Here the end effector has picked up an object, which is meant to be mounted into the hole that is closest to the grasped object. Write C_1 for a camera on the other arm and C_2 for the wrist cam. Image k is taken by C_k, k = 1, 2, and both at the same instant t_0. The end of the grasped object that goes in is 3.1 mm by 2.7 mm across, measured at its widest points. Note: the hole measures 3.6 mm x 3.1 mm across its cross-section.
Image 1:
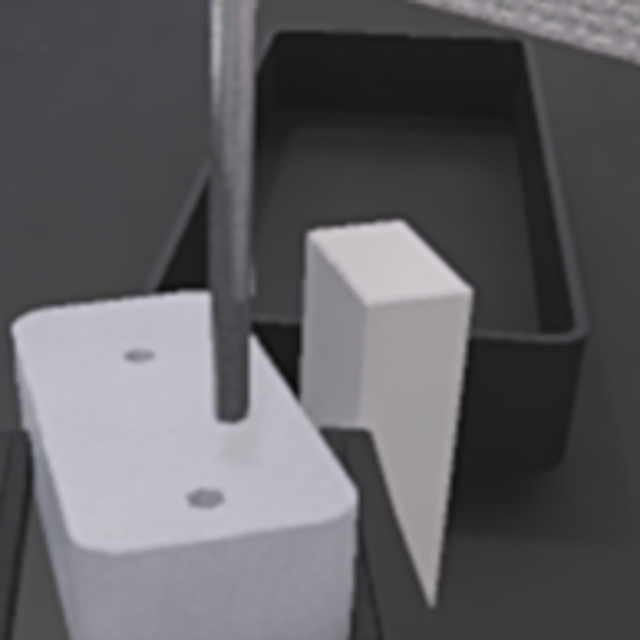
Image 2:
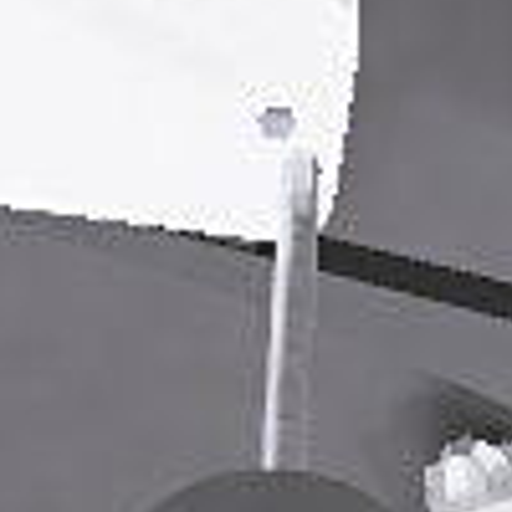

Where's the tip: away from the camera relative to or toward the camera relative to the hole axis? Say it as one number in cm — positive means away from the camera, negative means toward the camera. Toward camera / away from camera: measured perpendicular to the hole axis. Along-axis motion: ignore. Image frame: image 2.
-0.1
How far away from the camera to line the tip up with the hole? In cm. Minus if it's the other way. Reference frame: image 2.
+0.1
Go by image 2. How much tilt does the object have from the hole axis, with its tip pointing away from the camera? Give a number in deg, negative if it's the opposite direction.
+1
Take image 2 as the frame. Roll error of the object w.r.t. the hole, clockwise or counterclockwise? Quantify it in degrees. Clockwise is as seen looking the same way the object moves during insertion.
Hard to tell from this view: somewhere between 19° clockwise and 13° counterclockwise. I'd look again from closer, or from another side.
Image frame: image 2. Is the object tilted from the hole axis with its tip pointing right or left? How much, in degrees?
Right, 1°
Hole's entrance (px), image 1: [205, 498]
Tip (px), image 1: [230, 417]
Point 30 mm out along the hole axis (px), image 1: [195, 128]
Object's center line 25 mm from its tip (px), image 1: [231, 83]
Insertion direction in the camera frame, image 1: [0.02, 0.86, 0.51]
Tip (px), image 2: [302, 163]
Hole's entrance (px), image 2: [277, 123]
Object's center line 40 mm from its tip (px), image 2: [283, 476]
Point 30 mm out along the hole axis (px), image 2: [268, 342]
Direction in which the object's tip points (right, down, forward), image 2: [-0.02, -0.66, 0.75]
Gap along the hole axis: 0.8 cm
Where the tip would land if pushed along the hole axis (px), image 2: [303, 108]
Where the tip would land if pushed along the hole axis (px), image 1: [231, 507]
